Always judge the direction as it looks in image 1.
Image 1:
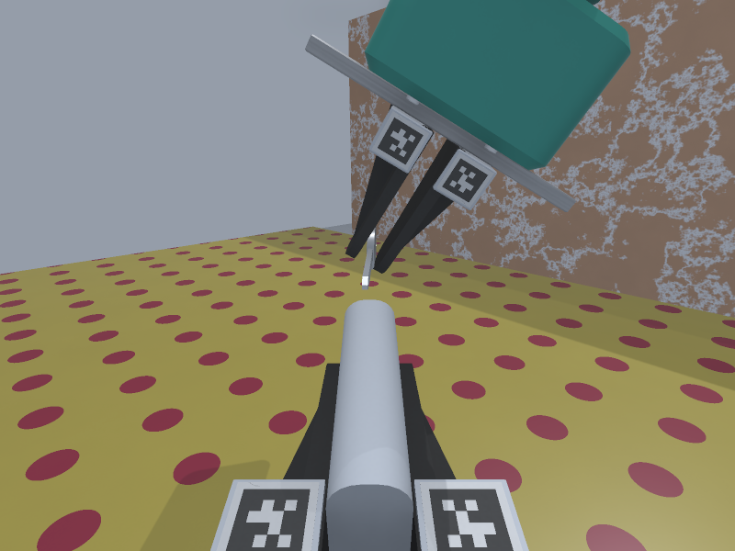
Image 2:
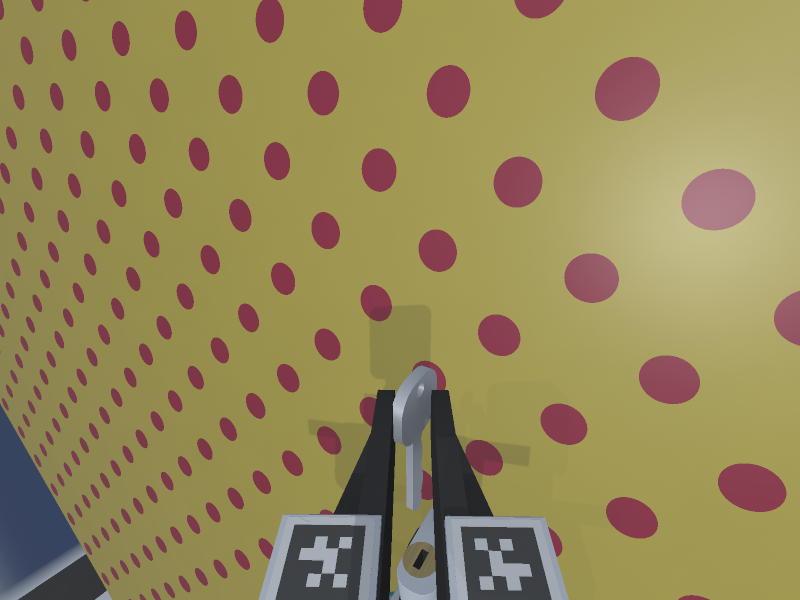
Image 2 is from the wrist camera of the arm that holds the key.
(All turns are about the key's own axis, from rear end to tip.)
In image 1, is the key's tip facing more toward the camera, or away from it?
Toward
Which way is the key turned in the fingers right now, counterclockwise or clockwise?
Counterclockwise
